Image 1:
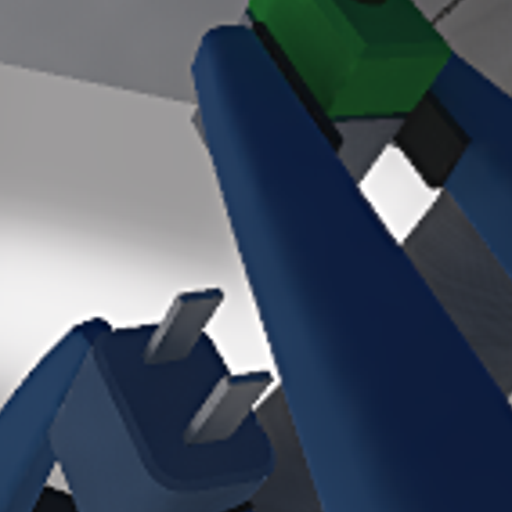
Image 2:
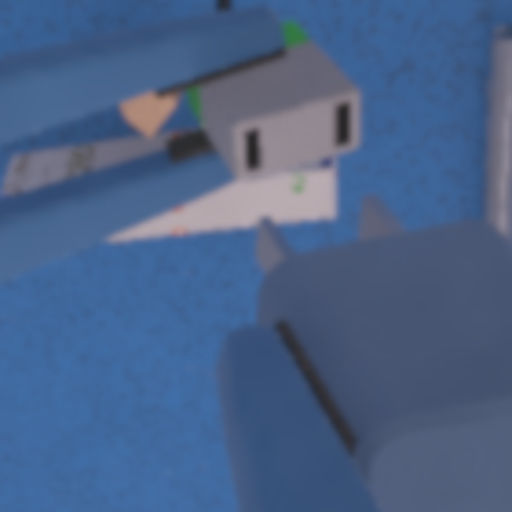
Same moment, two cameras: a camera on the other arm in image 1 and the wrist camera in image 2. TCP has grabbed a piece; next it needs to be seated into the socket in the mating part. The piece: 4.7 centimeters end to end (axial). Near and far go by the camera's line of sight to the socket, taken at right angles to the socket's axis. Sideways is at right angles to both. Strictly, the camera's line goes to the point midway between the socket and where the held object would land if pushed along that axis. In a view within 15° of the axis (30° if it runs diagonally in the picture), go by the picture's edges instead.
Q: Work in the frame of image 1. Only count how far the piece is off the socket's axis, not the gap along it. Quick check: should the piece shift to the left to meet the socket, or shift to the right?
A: It should shift to the left.
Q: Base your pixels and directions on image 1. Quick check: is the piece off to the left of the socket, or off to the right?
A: It's off to the right.
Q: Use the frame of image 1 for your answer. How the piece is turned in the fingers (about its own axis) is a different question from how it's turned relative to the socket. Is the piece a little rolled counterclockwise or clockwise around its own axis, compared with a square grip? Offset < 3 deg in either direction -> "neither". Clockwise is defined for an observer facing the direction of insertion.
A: Counterclockwise
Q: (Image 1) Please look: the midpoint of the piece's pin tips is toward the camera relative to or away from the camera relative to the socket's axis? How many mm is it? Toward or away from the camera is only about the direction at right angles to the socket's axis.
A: Toward, 2.7 mm
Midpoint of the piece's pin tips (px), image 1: [225, 333]
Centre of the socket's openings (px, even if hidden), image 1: [257, 170]
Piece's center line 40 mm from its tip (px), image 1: [136, 466]
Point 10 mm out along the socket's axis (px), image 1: [227, 222]
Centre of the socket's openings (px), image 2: [297, 137]
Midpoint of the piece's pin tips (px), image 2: [313, 225]
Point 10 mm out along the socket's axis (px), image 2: [322, 169]
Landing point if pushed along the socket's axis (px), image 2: [249, 135]
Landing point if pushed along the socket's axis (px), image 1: [305, 214]
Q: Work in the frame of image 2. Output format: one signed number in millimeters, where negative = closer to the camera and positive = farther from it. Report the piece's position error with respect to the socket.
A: -5.4
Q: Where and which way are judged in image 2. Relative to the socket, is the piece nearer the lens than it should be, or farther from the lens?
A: Nearer
